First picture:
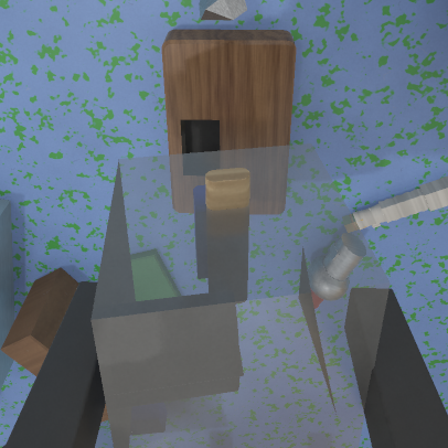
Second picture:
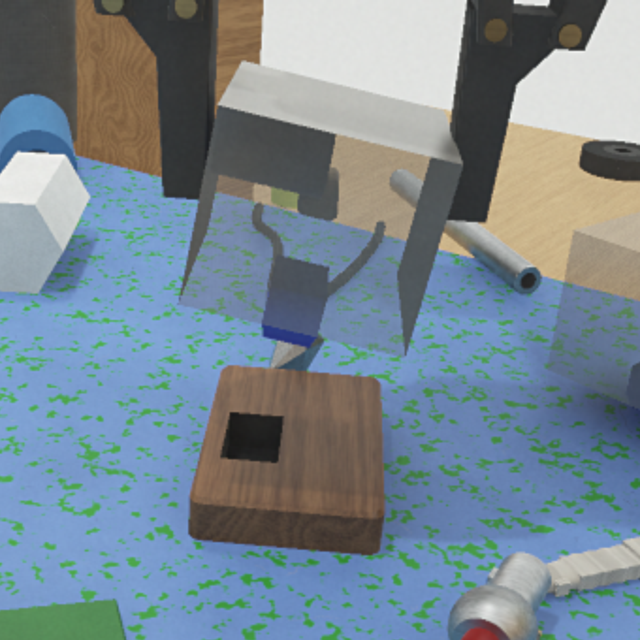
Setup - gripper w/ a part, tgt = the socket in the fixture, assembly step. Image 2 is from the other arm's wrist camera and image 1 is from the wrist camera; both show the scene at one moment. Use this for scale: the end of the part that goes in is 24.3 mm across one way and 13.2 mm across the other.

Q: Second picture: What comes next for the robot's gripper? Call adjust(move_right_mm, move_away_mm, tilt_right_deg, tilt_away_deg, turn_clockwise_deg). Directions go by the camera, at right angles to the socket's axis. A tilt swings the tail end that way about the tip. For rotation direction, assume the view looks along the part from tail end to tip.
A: adjust(-6.8, 0.7, -9, -2, 0)
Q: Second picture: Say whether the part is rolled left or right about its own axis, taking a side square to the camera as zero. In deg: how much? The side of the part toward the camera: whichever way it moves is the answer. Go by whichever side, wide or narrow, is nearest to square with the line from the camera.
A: Right, 2°
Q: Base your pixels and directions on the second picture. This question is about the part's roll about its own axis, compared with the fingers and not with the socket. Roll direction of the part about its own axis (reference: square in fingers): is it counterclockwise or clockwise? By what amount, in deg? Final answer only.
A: 0°
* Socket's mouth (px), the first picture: (200, 148)
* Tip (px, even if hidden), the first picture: (215, 210)
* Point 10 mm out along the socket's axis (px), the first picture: (198, 166)
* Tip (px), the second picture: (288, 327)
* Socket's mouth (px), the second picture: (253, 436)
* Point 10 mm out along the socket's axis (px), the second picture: (255, 401)
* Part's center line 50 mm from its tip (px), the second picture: (339, 119)
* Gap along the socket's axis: 31 mm
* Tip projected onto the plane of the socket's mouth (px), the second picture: (280, 439)
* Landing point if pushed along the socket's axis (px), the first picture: (219, 149)
